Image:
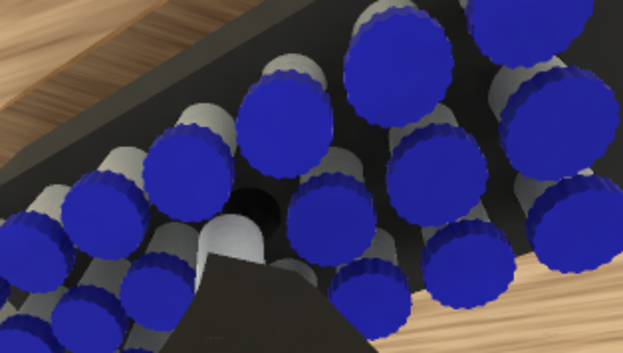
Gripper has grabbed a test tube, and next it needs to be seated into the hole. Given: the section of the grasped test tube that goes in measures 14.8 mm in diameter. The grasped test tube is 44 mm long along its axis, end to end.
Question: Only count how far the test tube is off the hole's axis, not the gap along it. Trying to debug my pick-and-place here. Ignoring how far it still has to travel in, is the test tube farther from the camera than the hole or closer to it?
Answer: Closer
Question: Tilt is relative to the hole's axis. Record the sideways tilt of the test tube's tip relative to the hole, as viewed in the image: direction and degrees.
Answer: Left, 8°
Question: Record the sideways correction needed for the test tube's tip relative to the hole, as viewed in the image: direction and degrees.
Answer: Right, 8°
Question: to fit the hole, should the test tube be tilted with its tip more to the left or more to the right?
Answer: right
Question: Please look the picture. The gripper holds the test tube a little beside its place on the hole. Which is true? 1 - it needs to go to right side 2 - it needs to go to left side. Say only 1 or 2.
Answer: 1
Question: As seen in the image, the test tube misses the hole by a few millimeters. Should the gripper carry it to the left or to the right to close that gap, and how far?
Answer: To the right, 3.1 mm
